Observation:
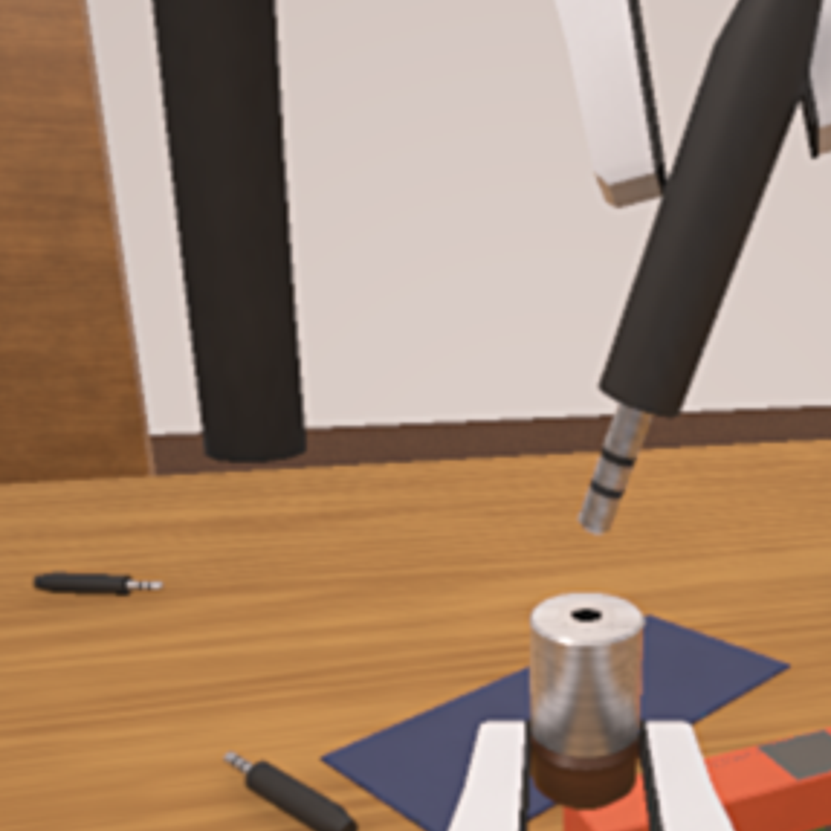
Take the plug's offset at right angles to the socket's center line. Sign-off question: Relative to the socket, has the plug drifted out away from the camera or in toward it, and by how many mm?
In toward the camera, 7.8 mm
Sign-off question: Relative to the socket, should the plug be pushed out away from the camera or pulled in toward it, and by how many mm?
Out away from the camera, 7.8 mm
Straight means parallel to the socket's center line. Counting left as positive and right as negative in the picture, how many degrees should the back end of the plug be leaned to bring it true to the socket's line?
18°
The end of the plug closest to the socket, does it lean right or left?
It leans left.
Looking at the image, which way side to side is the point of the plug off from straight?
Left
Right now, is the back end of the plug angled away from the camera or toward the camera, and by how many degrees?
Toward the camera, 2 degrees
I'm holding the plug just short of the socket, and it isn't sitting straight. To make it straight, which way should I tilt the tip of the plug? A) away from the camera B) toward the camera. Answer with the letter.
B
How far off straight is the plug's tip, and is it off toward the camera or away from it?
2°, away from the camera
